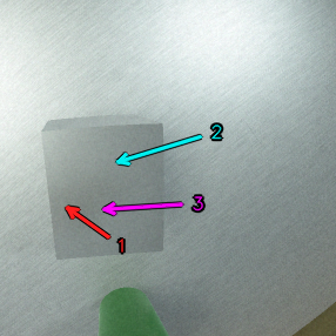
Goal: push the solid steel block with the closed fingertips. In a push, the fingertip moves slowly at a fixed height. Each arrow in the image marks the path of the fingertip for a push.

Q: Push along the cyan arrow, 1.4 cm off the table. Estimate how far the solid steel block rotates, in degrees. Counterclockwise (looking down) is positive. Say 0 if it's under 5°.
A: 0
